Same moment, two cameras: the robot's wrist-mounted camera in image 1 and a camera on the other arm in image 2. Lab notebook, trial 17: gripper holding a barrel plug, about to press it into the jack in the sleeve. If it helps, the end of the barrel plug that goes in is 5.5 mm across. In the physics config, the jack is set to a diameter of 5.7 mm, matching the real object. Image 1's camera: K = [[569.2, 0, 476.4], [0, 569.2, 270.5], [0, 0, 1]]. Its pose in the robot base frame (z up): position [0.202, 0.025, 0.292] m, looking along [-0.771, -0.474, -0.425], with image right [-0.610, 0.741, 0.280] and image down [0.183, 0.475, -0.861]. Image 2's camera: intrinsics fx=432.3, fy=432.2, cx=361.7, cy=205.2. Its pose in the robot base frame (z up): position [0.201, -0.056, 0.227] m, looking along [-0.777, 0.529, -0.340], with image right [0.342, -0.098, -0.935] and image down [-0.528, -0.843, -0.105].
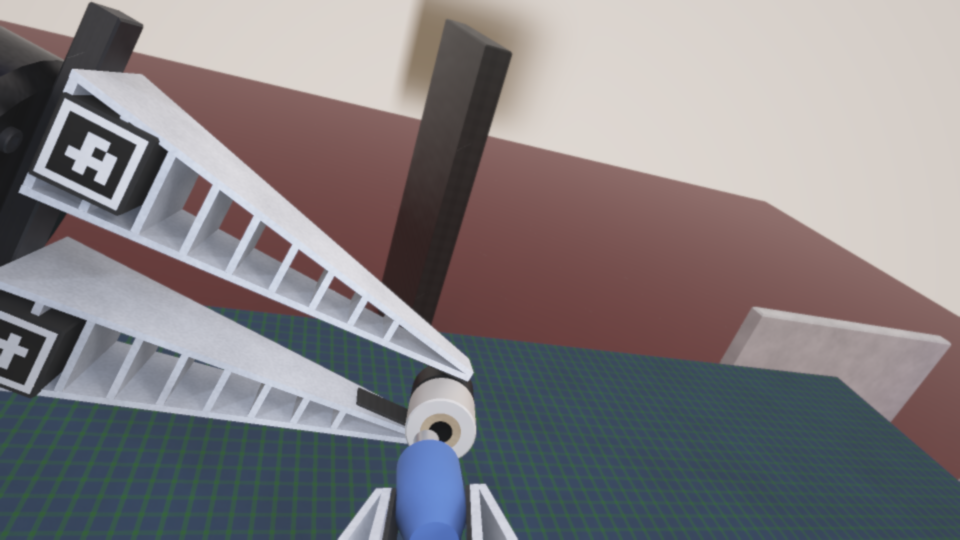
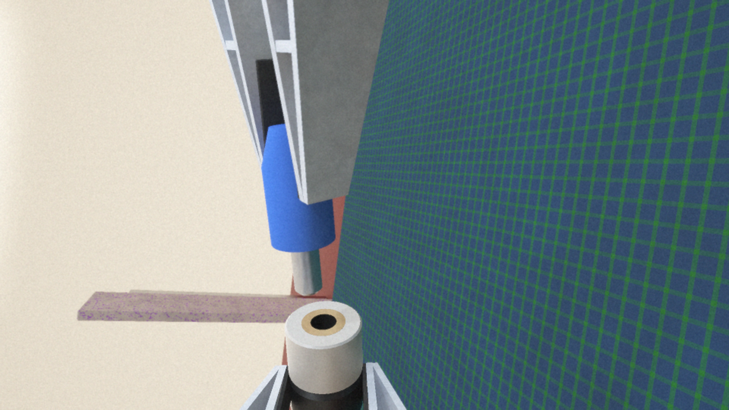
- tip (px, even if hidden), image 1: (426, 439)
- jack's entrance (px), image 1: (440, 432)
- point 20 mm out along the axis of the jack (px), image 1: (437, 481)
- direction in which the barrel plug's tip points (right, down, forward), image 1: [-0.13, -0.22, 0.97]
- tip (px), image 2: (309, 291)
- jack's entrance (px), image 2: (323, 321)
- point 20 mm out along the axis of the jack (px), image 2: (319, 239)
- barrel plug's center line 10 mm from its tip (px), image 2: (304, 244)
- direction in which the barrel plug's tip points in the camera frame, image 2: [0.06, 0.96, 0.29]
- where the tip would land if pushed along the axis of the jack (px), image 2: (311, 335)
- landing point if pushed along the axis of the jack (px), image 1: (428, 415)

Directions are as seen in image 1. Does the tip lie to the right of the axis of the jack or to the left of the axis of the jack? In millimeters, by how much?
3.1 mm left

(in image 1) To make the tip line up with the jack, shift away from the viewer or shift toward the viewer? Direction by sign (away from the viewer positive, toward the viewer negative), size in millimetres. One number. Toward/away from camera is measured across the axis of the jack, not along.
4.0

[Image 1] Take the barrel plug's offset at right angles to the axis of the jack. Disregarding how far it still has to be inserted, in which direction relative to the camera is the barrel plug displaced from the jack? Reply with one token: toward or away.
toward

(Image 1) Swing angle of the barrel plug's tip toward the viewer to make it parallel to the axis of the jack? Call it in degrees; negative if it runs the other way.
1

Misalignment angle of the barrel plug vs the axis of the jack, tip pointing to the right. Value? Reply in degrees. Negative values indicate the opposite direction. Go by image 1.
-5

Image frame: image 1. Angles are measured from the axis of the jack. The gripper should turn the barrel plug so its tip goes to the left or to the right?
So the tip goes to the right.

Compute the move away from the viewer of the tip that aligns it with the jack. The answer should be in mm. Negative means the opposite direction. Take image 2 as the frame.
4.3
